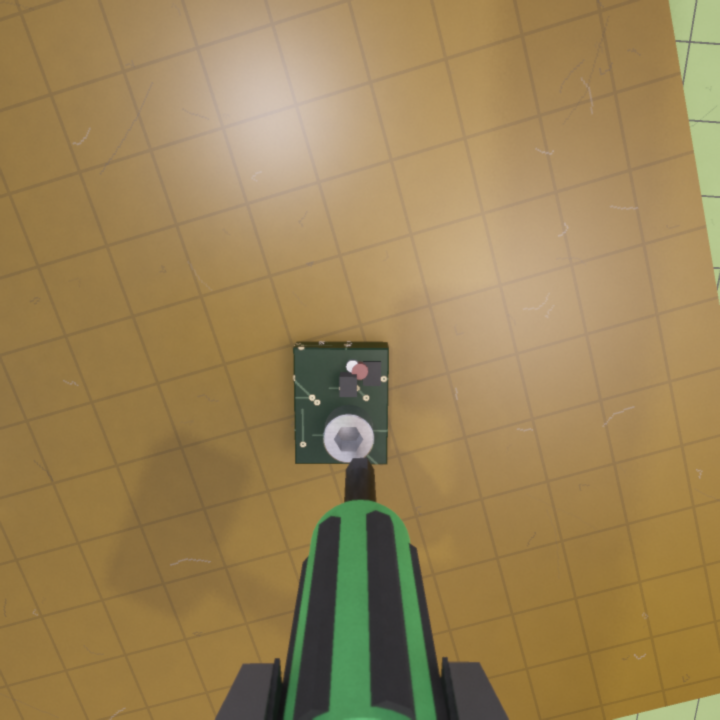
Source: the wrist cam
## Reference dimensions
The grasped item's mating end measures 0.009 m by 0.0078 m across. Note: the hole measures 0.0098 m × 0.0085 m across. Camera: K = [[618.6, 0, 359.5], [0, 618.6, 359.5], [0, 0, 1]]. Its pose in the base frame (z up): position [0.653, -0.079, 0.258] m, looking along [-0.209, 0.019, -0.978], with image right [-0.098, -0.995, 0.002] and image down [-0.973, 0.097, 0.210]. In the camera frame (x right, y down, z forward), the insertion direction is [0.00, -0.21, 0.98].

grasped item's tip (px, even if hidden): [360, 468]
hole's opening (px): [348, 439]
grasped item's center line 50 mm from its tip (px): [360, 550]
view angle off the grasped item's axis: 22°
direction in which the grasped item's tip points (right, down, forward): [0.00, -0.21, 0.98]
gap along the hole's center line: 10 mm
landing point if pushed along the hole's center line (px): [359, 457]
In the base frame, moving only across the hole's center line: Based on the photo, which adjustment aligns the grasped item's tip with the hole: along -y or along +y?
+y
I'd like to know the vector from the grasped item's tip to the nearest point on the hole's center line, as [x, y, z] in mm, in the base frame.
[6.5, 3.1, 0.0]
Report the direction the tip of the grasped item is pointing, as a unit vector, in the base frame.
[0.00, 0.00, -1.00]
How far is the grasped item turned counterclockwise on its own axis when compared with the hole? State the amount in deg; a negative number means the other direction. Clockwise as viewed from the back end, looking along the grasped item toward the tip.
1
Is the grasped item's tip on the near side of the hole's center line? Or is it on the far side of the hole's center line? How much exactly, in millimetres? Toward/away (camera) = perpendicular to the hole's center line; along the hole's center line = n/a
far side, 6 mm
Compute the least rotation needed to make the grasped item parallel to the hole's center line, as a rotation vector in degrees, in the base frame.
[0, 0, 0]
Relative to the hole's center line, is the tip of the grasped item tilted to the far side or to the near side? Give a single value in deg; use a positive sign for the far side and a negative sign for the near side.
0
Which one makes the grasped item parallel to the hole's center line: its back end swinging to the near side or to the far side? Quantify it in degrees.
0°
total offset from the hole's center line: 7 mm
